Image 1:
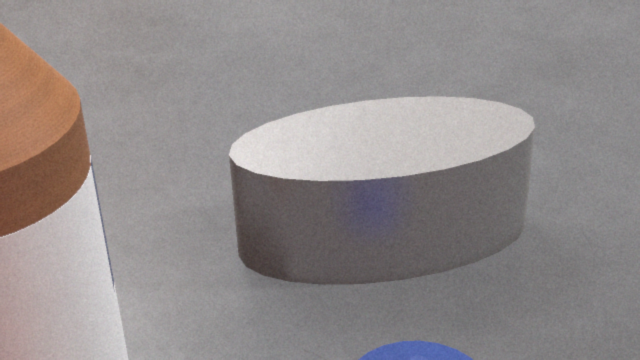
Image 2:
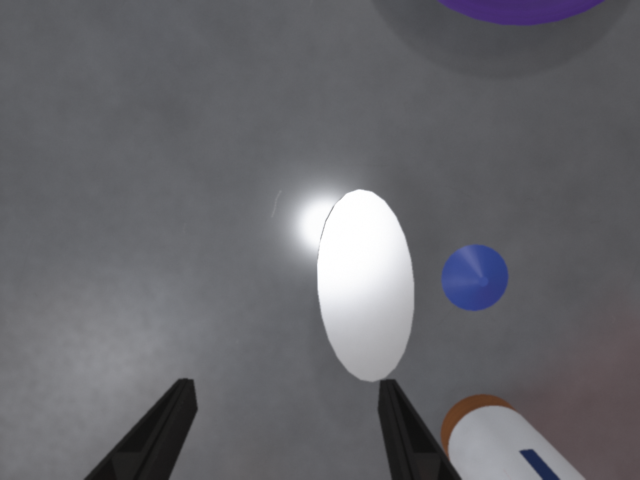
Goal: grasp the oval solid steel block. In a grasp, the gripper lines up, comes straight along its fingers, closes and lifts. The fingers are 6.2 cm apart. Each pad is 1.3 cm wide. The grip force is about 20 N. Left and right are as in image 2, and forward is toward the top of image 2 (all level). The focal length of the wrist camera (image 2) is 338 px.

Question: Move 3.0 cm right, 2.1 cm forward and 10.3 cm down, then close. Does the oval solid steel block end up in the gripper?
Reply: No.

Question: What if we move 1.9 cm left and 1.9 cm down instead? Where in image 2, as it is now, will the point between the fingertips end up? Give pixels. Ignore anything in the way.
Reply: (245, 368)

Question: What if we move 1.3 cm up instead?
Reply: (283, 416)
